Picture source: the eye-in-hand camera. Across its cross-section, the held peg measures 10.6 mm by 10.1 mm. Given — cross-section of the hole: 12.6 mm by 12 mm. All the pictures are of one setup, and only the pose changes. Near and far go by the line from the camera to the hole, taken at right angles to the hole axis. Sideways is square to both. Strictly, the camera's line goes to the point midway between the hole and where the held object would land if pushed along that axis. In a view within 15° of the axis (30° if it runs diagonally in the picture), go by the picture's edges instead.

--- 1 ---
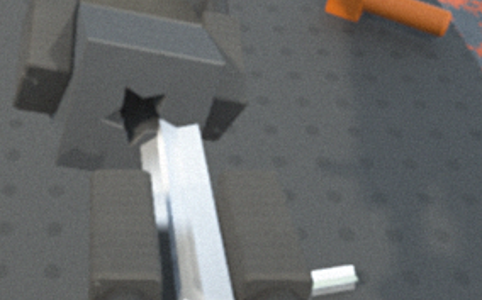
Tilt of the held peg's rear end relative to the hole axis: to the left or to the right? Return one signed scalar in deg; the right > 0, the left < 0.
-7
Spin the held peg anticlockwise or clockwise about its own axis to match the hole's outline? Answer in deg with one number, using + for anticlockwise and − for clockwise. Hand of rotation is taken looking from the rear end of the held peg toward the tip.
-3
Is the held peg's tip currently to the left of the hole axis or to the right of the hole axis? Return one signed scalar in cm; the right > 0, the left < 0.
+0.4
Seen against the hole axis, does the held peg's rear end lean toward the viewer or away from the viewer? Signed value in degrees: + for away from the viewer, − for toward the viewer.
+2
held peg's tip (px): [172, 141]
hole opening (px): [138, 115]
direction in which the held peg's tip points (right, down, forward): [-0.01, -0.45, 0.89]

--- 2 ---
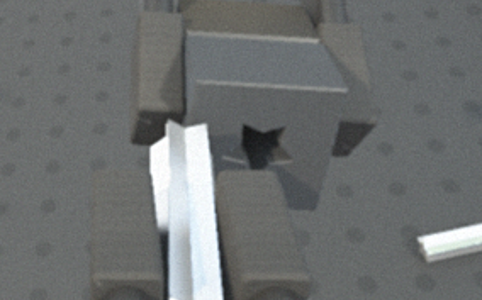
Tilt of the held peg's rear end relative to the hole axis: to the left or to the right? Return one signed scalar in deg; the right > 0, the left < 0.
-4
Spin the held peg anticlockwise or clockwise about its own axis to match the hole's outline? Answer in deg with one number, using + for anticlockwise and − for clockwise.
+2
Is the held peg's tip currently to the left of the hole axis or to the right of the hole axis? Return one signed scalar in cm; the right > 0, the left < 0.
-1.3
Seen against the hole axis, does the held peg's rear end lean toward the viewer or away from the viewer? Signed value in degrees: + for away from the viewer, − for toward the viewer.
-1
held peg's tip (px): [182, 141]
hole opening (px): [259, 149]
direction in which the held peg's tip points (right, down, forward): [0.06, -0.44, 0.89]

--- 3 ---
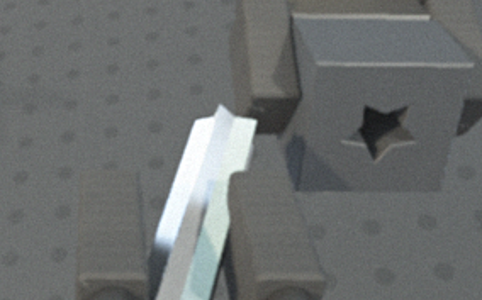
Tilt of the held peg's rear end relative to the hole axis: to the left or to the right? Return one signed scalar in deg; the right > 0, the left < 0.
-24
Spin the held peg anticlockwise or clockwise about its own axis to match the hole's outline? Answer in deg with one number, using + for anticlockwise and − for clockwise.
+17
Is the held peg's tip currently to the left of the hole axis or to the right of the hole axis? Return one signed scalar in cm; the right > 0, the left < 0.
-2.3
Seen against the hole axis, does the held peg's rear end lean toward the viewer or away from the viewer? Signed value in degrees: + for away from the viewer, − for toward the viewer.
+4
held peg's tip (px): [228, 126]
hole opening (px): [381, 131]
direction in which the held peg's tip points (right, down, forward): [0.33, -0.61, 0.72]

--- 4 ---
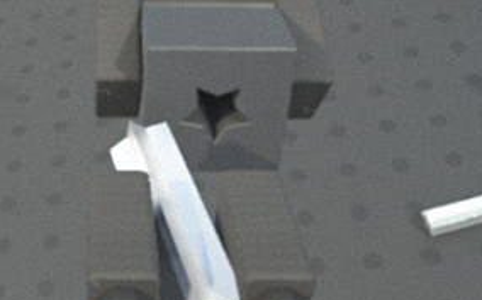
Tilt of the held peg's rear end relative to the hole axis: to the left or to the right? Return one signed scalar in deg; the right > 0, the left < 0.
+10
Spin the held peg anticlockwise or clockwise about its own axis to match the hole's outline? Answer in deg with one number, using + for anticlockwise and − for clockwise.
+10
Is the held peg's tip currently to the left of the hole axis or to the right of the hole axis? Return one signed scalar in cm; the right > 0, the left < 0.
-1.4
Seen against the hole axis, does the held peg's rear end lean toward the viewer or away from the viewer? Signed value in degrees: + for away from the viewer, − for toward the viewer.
+2
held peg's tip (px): [141, 141]
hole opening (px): [216, 113]
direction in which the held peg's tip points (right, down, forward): [-0.19, -0.45, 0.88]
